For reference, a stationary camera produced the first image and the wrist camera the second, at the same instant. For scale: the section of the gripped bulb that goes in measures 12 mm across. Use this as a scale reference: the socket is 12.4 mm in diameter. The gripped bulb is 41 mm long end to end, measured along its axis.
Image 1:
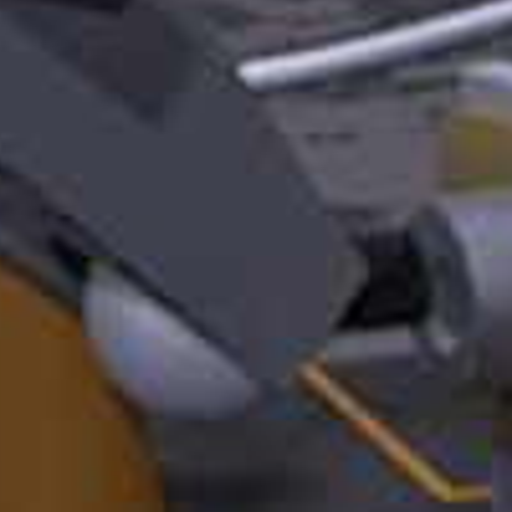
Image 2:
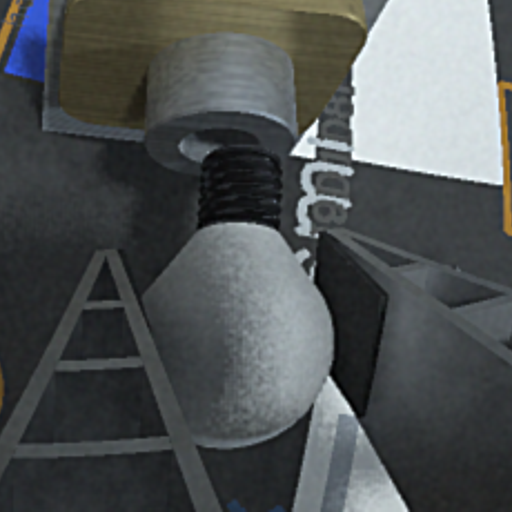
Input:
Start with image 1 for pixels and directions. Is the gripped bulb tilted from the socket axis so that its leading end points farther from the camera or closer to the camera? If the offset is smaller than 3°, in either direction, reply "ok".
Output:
ok
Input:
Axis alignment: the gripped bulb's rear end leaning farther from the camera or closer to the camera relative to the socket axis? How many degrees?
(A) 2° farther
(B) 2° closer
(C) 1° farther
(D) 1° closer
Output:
A
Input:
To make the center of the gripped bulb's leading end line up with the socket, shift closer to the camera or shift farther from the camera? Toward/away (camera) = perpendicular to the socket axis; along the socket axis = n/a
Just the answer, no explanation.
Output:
Farther
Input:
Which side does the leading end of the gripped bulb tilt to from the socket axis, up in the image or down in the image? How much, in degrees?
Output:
Down, 1°
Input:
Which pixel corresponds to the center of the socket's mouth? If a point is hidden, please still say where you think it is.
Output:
[438, 298]
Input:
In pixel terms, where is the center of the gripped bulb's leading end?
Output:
[414, 276]
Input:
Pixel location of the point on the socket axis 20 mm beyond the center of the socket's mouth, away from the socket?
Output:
[286, 323]
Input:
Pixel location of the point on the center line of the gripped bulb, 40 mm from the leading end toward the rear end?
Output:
[98, 318]
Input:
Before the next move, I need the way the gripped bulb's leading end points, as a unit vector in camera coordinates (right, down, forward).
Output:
[0.96, -0.05, 0.28]
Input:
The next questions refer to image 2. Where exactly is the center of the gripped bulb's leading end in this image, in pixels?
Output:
[241, 161]
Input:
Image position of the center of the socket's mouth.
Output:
[220, 146]
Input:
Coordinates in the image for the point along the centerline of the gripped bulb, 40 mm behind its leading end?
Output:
[219, 440]
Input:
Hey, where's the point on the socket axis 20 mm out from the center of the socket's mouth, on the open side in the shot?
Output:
[216, 273]
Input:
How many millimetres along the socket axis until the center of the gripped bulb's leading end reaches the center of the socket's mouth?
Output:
4 mm
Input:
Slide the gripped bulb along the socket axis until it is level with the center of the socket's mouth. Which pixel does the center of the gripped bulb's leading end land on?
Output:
[241, 137]
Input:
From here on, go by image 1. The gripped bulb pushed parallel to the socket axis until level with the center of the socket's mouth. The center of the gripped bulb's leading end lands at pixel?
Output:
[444, 271]
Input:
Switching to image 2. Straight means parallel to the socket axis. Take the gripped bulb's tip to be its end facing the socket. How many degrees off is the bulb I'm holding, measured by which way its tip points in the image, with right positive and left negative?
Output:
2°
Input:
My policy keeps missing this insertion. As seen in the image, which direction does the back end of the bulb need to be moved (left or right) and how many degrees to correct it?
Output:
Right, 2 degrees
